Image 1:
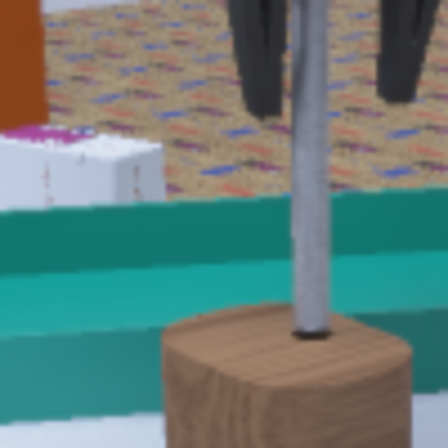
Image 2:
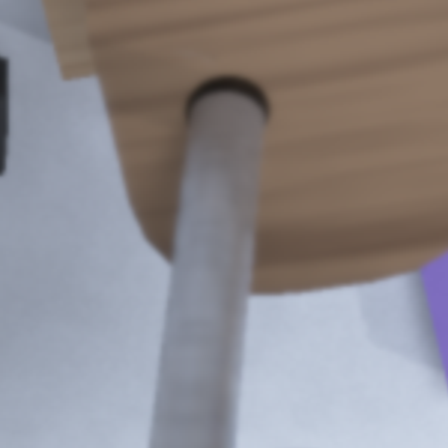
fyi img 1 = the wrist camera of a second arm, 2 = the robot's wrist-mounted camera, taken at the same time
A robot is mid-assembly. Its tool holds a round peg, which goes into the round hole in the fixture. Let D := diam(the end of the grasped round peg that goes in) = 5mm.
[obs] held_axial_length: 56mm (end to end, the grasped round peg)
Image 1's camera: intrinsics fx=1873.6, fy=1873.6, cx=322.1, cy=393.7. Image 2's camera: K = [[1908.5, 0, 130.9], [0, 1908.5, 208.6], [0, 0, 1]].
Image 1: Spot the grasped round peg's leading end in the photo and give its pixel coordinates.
[311, 328]
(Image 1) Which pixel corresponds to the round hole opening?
[312, 334]
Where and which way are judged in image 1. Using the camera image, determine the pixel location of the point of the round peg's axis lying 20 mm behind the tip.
[310, 179]
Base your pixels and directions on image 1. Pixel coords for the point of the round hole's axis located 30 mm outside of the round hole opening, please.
[310, 114]
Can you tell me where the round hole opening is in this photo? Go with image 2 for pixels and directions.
[227, 111]
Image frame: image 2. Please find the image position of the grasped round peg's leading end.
[227, 119]
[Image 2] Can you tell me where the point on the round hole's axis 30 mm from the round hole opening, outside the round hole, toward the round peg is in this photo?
[244, 409]
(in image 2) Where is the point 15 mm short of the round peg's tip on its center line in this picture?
[209, 288]
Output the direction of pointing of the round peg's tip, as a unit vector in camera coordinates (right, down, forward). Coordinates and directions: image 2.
[0.11, -0.74, 0.66]
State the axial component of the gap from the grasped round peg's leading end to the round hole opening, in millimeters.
0.7
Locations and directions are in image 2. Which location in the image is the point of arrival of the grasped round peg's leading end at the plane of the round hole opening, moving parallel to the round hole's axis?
[227, 113]
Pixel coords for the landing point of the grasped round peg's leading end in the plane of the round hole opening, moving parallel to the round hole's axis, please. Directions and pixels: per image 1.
[311, 333]
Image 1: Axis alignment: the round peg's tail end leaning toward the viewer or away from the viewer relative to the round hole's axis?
Away
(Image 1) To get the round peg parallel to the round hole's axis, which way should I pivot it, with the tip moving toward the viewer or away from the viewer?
Away
